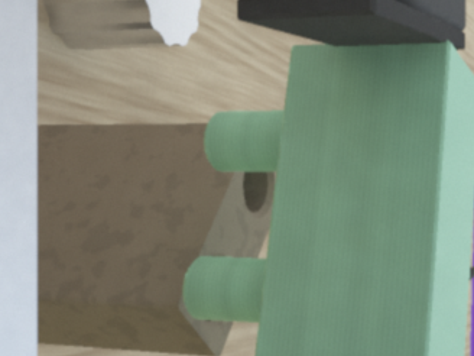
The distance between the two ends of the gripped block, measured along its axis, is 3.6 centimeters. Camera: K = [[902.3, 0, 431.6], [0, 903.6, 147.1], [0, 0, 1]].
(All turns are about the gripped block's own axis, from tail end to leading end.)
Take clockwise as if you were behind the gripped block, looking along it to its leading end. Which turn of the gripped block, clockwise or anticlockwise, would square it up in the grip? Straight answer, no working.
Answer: anticlockwise

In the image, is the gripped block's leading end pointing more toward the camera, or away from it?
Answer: away
